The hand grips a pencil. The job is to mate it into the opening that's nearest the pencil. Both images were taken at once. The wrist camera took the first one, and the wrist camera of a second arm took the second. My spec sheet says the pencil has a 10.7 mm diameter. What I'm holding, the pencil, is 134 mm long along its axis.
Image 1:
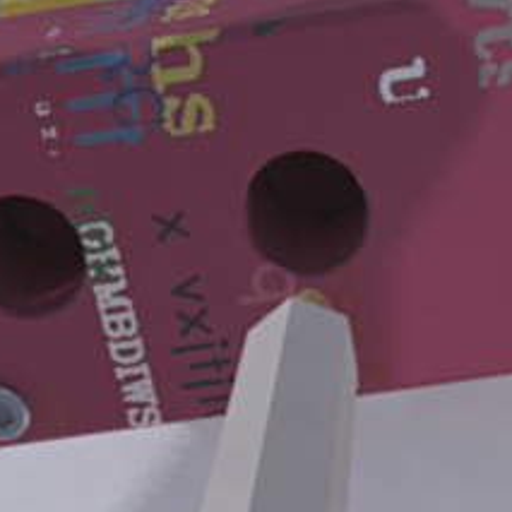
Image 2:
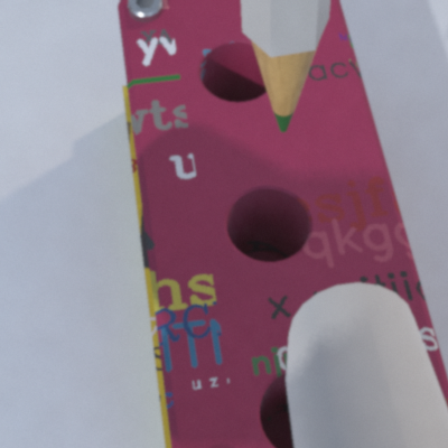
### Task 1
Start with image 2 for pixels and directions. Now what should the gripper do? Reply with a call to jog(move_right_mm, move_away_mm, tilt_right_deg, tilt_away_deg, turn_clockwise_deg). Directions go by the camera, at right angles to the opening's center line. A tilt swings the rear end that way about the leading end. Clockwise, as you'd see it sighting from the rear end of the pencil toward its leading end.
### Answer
jog(-0.3, -2.5, 4, -1, 0)
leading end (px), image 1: (313, 291)
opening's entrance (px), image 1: (305, 214)
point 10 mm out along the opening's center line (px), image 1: (299, 241)
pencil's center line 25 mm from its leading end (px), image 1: (301, 365)
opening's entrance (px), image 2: (268, 223)
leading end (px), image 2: (283, 129)
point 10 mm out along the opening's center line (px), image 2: (272, 193)
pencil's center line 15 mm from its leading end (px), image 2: (284, 58)
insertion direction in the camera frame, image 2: [0.00, 0.44, 0.90]
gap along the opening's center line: 24.0 mm
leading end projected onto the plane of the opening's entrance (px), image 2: (271, 211)
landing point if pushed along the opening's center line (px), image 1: (326, 219)
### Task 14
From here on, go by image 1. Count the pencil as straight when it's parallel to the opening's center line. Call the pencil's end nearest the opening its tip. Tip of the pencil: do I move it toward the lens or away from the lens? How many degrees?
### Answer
Toward the lens, 4°
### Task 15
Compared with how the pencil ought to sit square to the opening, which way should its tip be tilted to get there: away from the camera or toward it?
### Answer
Toward it
